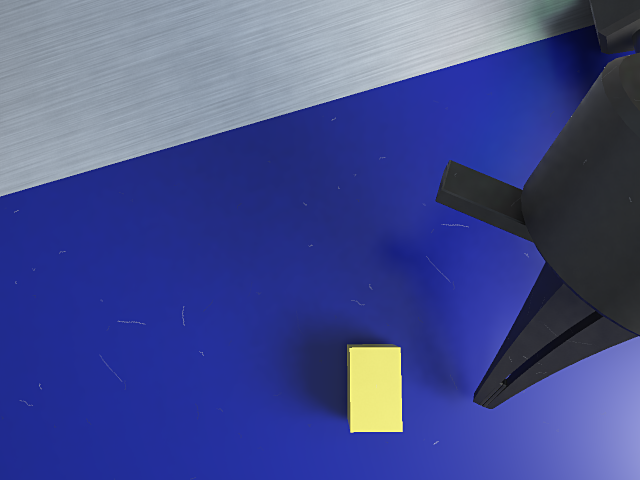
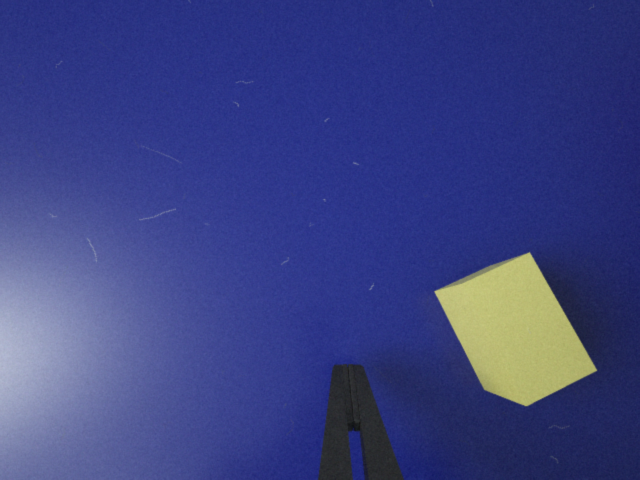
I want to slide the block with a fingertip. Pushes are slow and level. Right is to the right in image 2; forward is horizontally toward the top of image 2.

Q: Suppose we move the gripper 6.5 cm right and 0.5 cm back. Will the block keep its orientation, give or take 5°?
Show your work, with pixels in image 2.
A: The push goes from (347, 368) to (551, 385).
In image 2, it goes mostly right.
The center of mass is at (505, 325). Projected to the push's height, it's at (500, 325).
The push's line passes below the center of mass.
Pushing right, below the center of mass, turns it counterclockwise.
Answer: No.

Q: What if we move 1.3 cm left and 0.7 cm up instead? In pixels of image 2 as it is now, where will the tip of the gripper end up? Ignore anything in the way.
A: (306, 371)

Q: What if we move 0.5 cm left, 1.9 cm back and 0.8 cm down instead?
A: (330, 425)

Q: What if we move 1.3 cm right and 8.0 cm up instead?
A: (513, 446)
